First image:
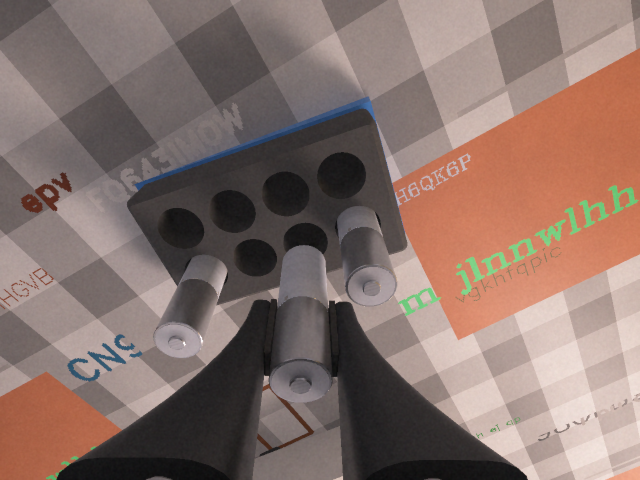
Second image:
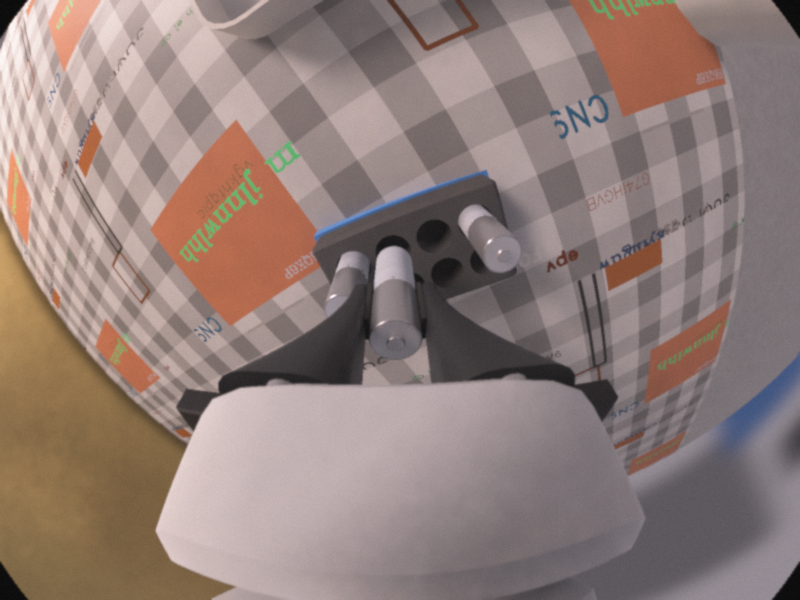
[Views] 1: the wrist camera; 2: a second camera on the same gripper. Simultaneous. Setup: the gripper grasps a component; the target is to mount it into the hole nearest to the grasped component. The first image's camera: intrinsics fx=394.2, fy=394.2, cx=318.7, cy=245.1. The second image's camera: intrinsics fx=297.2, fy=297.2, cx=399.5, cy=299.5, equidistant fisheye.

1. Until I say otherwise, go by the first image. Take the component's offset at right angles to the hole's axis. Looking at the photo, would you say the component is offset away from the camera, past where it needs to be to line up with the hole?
Yes
